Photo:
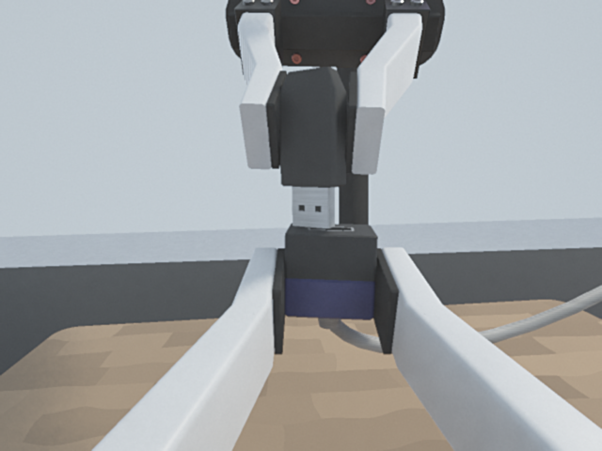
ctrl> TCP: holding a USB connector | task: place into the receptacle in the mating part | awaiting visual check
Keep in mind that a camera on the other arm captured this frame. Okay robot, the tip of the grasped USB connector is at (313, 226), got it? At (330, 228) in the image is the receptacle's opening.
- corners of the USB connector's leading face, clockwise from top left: (292, 226), (299, 224), (335, 226), (328, 229)
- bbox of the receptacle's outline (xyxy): [310, 226, 351, 230]
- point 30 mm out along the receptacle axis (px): (333, 126)
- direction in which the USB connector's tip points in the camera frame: [0.01, 0.98, 0.17]
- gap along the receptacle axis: 1 mm
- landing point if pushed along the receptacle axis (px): (313, 229)
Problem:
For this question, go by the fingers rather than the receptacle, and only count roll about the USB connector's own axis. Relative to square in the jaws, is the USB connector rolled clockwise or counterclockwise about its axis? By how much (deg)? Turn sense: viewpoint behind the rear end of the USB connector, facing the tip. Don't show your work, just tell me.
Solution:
clockwise, 22°
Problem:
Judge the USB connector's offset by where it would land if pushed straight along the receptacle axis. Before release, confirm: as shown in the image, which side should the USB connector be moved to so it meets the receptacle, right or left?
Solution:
Right
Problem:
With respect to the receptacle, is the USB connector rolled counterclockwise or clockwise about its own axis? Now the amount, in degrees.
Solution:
clockwise, 25°
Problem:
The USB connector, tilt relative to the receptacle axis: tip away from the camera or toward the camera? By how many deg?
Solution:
0°
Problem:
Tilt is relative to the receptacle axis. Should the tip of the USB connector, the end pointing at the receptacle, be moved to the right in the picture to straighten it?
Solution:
No
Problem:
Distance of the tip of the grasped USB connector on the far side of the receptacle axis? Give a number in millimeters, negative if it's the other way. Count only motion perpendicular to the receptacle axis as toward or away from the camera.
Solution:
-2
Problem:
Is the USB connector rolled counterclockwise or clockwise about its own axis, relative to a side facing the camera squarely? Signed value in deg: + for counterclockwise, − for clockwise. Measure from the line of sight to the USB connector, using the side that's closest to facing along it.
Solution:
-27
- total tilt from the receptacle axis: 2°
